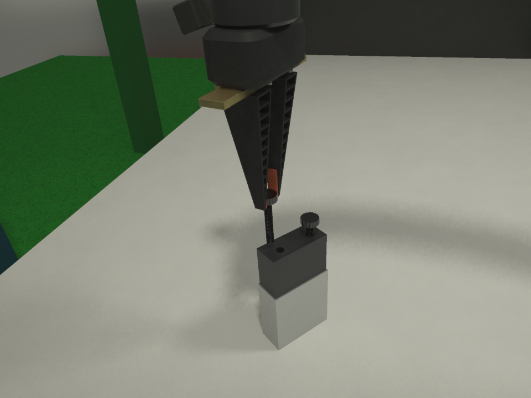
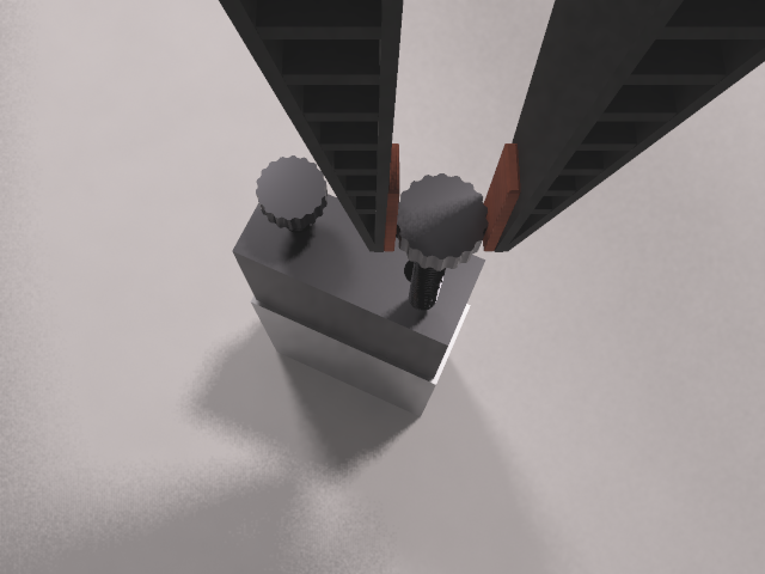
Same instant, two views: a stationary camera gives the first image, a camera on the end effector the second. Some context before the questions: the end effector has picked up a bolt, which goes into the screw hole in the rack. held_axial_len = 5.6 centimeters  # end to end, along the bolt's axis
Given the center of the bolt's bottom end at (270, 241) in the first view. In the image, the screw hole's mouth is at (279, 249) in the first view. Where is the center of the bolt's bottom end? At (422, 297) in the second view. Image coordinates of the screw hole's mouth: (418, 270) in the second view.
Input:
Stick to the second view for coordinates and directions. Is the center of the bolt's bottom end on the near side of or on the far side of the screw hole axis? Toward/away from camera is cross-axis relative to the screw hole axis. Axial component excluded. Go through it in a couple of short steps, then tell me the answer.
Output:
The second view: tip at (422, 297), screw hole at (418, 270)
The first view: tip at (270, 241), screw hole at (279, 249)
Let g be the gap along the axis, d the offset away from the second view's camera, and s the offset to the right in the second view
s ≈ 2.6 mm
In the second view it looks -7.1 mm out along the axis: 0.34 g + 0.94 d - 0.02 s = -7.1
In the first view it looks 8.4 mm out along the axis: 0.77 g - 0.43 d - 0.46 s = 8.4
Solving: g = 6.9 mm, d = -10.0 mm
Answer: Near side
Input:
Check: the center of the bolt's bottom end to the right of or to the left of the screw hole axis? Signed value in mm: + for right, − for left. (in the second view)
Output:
2.6
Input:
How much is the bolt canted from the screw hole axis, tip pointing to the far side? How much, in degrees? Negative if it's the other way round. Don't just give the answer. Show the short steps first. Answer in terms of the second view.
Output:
If it were straight, the bolt would be seen about 18° from end-on
It's seen about 18° from end-on
Its back end leans 18 - 18 = 0°
Answer: 0
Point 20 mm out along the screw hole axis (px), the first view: (279, 233)
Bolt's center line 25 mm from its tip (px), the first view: (268, 221)
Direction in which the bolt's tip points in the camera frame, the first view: [0.06, 0.84, 0.54]
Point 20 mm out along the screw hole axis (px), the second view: (423, 245)
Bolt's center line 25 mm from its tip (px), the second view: (429, 267)
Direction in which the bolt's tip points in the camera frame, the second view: [0.00, 0.31, 0.95]
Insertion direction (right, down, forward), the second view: [0.00, 0.31, 0.95]
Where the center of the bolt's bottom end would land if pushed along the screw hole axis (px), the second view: (420, 304)
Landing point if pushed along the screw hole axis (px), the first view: (270, 247)
